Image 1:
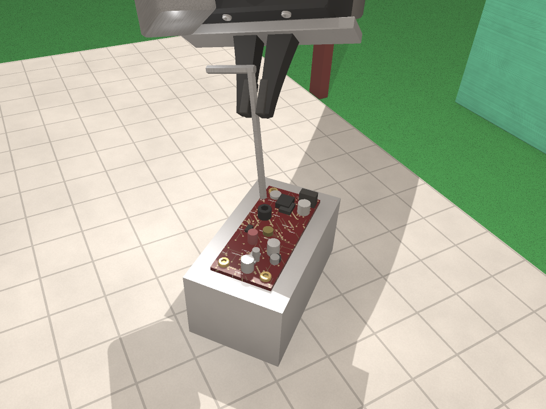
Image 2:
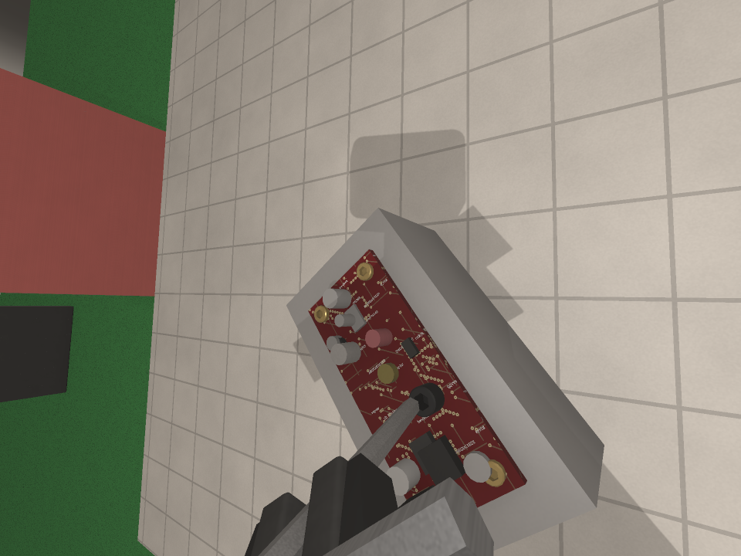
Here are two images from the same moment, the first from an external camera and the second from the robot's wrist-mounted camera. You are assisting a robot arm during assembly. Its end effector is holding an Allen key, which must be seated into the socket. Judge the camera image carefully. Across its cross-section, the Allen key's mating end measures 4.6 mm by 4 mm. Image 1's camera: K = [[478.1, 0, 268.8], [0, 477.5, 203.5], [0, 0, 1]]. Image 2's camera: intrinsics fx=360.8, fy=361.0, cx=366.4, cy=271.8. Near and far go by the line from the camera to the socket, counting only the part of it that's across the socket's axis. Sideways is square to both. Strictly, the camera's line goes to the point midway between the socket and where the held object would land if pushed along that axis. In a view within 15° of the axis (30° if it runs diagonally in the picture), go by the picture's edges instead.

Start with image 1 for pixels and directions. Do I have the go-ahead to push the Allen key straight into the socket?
Not yet. Swing the Allen key's rear end 6.7° to the right and 13.4° nearer to the camera, pivoting on its leading end. Shift the Allen key 1.0 mm to the right. Then guide it straight in.
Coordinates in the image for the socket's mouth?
x=264, y=208
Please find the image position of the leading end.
x=263, y=197
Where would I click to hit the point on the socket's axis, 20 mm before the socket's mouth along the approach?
x=265, y=181
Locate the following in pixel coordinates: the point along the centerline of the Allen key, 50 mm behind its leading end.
x=255, y=114
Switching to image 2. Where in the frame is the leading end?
x=411, y=405
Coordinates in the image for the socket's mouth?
x=421, y=401
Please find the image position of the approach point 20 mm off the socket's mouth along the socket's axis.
x=383, y=420
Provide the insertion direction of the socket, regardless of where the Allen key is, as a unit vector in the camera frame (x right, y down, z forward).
[0.57, 0.08, 0.81]
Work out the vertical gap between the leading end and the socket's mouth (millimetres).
7.4 mm
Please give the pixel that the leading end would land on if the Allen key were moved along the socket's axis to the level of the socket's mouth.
x=424, y=400
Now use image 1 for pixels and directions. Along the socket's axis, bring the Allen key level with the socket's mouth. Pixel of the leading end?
x=263, y=207
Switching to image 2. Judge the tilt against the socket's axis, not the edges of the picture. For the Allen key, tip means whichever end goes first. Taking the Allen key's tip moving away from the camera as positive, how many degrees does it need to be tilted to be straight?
-12.6°
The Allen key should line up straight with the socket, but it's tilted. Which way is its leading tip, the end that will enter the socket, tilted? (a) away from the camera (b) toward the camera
a
